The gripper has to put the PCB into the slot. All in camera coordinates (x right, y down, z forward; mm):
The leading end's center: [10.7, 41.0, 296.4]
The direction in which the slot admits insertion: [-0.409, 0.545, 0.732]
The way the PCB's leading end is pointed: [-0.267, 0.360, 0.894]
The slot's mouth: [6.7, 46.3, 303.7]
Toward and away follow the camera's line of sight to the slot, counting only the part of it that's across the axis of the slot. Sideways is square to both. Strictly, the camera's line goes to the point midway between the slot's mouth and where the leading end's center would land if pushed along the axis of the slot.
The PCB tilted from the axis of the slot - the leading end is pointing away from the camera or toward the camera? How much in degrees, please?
Away, 16°
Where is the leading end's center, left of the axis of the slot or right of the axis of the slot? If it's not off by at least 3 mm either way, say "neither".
neither
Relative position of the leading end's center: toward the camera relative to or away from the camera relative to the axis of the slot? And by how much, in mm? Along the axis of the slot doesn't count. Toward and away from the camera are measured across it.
0.0 mm
